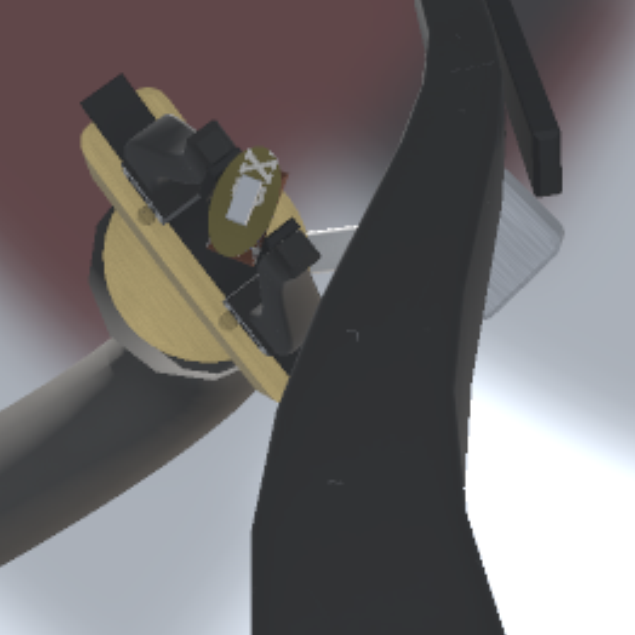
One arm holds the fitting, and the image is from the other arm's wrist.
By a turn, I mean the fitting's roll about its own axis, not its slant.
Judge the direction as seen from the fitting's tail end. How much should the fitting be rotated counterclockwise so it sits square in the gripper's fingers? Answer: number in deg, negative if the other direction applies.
31
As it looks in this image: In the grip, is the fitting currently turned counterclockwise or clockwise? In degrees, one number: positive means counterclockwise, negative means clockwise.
31
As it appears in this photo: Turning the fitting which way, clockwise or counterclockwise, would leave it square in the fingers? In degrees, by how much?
31 degrees clockwise
